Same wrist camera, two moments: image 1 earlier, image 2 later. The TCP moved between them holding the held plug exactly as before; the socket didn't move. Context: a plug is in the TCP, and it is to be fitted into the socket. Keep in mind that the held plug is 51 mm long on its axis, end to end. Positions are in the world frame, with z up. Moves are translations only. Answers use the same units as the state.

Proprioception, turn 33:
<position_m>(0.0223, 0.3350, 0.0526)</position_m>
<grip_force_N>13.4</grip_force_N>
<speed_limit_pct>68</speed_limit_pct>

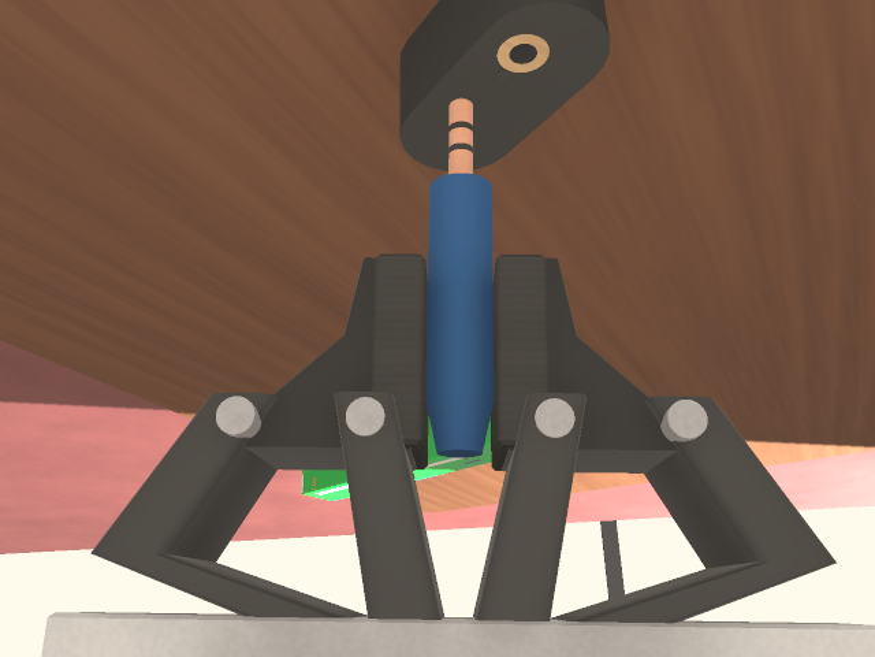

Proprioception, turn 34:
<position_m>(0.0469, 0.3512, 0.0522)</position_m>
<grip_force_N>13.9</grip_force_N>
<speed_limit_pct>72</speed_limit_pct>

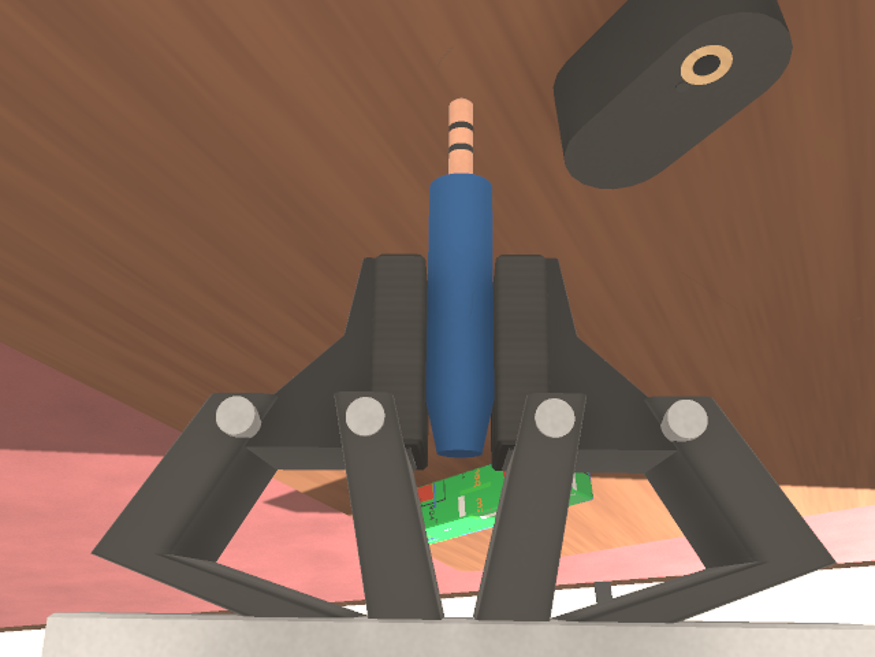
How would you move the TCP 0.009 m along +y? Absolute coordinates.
(0.0469, 0.3602, 0.0522)
